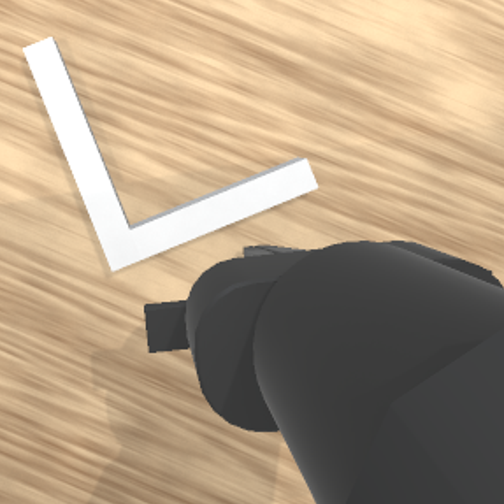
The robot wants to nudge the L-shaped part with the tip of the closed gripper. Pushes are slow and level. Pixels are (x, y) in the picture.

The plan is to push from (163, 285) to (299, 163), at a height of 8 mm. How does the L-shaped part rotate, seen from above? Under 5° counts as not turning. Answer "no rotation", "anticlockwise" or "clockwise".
anticlockwise
